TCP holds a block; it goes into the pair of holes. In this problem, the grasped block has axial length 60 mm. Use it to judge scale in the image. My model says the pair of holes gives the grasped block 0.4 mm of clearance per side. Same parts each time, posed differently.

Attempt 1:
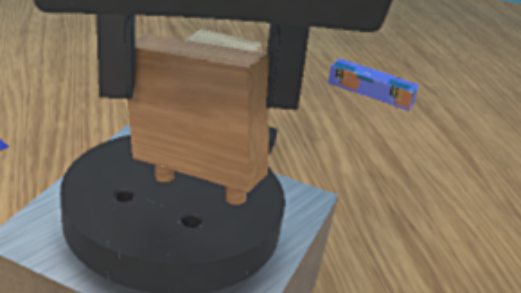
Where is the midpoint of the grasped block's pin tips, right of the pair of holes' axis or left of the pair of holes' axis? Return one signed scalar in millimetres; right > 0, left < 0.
17

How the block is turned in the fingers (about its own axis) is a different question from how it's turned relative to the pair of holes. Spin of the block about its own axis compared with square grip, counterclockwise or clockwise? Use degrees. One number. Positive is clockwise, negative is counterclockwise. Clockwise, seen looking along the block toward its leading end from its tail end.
32

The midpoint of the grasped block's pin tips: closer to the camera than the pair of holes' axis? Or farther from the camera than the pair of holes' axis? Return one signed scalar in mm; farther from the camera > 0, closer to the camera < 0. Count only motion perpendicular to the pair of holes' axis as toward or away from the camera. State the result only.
-11

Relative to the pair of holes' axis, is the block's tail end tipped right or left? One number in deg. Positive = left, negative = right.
6

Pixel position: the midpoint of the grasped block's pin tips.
(199,188)

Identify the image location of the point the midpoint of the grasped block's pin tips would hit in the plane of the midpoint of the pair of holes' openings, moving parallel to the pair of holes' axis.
(196,225)

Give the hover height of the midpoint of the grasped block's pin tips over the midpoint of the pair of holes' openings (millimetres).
19 mm

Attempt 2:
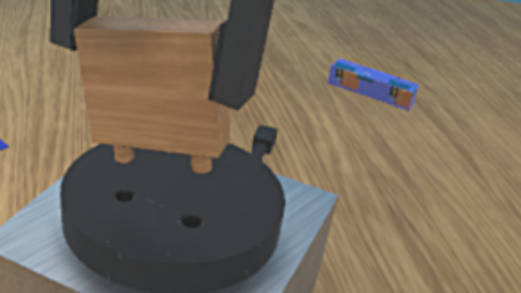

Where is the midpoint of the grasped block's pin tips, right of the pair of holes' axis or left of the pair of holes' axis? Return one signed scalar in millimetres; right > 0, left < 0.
1

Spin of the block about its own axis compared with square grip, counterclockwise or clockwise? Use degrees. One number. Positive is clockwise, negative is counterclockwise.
-7

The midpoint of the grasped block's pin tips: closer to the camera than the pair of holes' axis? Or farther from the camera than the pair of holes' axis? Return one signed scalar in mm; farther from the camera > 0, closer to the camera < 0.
-5

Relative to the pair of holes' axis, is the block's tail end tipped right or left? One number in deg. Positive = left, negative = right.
7

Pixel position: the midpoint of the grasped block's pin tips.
(162,163)

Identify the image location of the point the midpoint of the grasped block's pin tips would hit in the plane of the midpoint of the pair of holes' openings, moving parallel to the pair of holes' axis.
(159,214)

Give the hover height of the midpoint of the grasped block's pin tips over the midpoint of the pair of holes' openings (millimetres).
26 mm

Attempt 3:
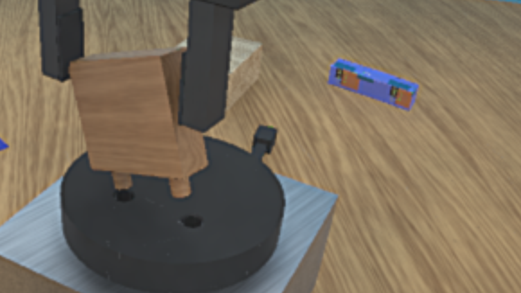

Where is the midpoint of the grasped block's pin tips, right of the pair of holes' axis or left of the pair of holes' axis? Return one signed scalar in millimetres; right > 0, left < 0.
-3

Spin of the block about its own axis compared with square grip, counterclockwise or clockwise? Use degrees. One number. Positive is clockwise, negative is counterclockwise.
7

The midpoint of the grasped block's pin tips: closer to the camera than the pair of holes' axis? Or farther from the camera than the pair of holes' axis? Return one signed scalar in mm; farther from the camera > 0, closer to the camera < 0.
0

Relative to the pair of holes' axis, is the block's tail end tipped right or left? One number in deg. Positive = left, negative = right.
13

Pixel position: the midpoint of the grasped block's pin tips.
(151,190)

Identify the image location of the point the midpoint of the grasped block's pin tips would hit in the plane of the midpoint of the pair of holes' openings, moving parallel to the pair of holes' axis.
(151,207)

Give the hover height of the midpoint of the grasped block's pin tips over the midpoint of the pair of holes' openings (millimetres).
9 mm

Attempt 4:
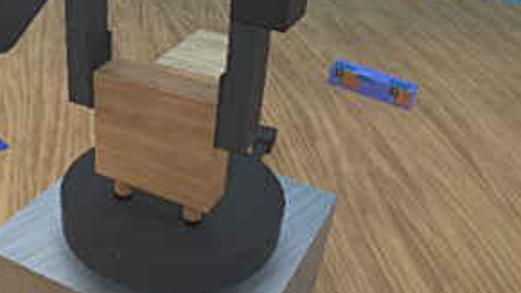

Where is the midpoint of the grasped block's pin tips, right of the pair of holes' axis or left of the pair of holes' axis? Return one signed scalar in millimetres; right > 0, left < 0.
0

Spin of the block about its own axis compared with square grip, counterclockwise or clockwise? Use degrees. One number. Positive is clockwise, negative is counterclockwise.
0

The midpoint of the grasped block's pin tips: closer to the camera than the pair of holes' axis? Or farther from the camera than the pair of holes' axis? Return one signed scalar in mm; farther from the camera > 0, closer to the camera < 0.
0

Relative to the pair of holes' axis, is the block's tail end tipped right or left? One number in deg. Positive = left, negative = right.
0

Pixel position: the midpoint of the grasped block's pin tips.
(157,203)

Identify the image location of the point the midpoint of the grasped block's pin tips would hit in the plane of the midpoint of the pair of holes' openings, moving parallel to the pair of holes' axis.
(157,207)

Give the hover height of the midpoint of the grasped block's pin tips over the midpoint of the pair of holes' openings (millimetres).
2 mm

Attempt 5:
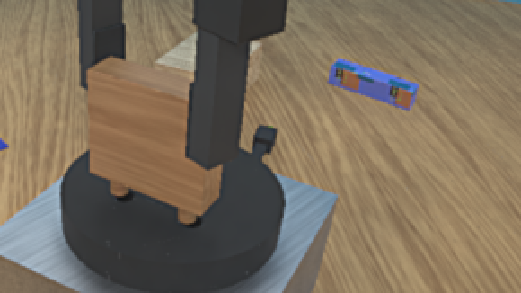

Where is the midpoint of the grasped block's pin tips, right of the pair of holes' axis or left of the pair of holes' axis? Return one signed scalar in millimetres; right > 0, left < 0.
-2

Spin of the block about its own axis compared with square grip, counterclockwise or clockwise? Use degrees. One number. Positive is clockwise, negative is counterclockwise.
-20

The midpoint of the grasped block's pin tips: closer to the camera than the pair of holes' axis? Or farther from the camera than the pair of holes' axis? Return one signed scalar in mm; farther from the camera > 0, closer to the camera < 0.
-4

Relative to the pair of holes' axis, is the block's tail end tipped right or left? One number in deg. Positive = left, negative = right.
0

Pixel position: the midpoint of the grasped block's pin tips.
(152,204)

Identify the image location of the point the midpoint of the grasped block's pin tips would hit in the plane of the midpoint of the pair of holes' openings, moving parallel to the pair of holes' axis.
(152,212)

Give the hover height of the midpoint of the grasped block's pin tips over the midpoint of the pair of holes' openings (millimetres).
4 mm

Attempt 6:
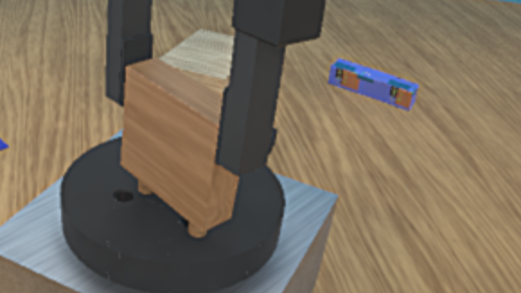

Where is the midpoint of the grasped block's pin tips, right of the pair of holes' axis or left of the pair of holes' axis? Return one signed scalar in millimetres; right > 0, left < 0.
6

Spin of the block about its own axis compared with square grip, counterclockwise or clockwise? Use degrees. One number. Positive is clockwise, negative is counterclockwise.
0

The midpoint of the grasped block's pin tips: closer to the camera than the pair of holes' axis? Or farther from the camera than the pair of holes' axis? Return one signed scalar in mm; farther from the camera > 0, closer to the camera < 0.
-3

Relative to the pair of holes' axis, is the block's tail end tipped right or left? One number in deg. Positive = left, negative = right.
-3

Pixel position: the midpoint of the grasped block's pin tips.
(171,210)

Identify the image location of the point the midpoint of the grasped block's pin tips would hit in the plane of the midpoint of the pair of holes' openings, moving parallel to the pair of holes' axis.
(171,212)

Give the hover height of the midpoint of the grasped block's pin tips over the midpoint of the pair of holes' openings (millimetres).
1 mm

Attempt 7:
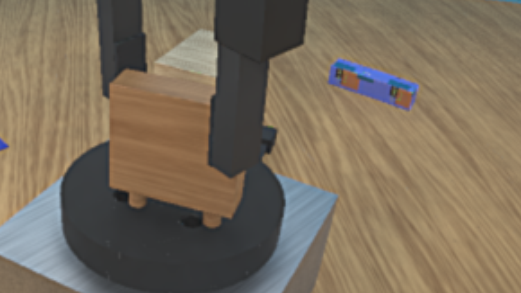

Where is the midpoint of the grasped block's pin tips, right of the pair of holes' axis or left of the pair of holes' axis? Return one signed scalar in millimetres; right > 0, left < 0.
8

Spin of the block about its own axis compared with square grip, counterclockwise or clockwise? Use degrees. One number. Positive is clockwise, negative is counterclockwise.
-29

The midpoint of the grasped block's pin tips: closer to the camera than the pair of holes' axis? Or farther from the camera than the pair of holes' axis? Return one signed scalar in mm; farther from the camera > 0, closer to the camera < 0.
-3

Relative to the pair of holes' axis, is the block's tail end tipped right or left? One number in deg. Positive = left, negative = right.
0

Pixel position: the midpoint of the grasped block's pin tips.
(174,212)

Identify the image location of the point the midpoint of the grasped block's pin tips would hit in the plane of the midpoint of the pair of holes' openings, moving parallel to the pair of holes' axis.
(174,213)

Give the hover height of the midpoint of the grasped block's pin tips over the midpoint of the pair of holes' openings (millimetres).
0 mm

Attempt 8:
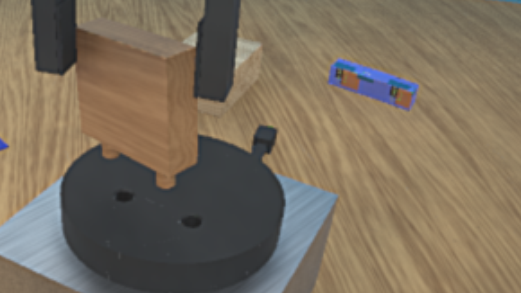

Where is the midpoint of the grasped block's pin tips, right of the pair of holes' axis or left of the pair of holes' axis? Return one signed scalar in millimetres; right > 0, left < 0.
-9

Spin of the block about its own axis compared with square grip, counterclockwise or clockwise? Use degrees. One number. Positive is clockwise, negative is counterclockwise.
29

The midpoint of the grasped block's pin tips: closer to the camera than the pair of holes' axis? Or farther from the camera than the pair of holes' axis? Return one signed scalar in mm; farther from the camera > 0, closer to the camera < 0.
2

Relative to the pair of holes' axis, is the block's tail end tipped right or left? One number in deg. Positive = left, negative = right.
4

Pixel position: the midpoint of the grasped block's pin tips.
(137,168)

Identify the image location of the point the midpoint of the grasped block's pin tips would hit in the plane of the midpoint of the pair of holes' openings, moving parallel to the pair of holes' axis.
(136,204)

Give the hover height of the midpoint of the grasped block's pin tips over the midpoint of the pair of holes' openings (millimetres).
19 mm
